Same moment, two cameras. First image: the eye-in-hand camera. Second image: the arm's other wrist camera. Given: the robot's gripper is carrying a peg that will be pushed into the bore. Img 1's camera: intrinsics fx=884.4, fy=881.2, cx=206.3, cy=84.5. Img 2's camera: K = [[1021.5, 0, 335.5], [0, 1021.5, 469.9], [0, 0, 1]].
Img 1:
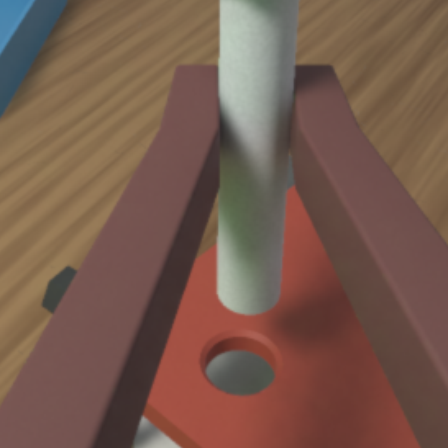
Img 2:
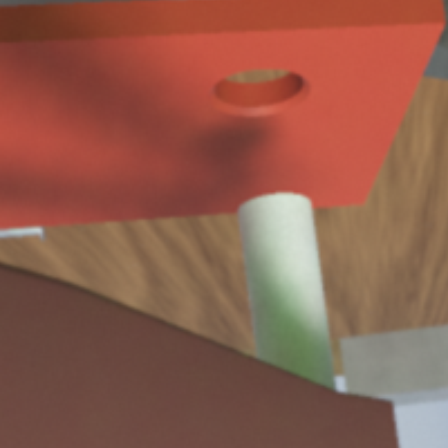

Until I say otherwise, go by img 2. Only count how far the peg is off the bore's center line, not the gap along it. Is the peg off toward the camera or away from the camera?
away from the camera

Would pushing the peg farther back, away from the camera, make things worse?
Yes
